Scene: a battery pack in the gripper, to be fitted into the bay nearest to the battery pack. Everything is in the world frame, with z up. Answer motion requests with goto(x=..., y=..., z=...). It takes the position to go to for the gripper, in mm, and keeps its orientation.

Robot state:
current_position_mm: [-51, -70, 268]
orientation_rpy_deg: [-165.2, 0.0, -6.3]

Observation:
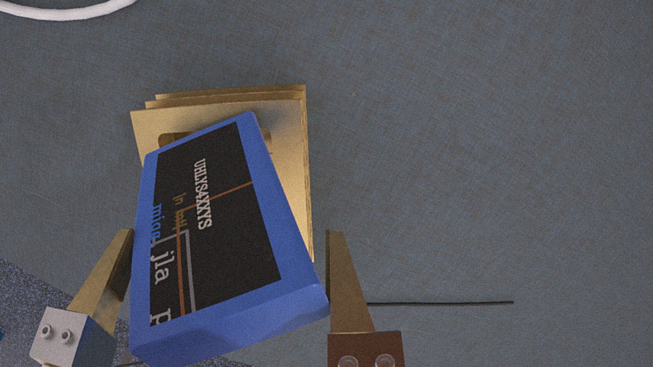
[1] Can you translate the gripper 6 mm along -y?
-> goto(x=-51, y=-76, z=268)
